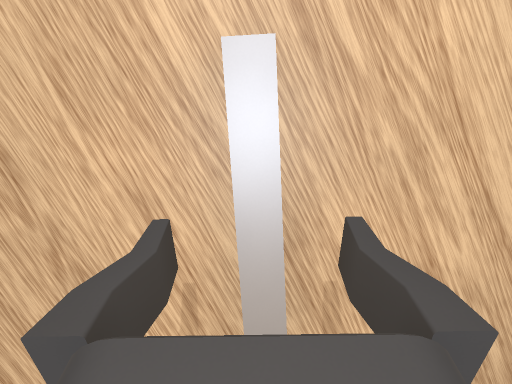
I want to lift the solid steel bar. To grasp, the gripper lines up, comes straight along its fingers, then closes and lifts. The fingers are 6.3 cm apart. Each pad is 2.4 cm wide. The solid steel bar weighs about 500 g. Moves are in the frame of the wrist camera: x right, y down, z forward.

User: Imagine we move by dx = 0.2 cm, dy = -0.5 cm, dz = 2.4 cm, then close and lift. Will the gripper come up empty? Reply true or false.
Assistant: false

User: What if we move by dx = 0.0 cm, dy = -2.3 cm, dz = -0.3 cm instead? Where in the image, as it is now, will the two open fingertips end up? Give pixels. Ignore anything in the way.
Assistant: (171, 183) and (343, 180)
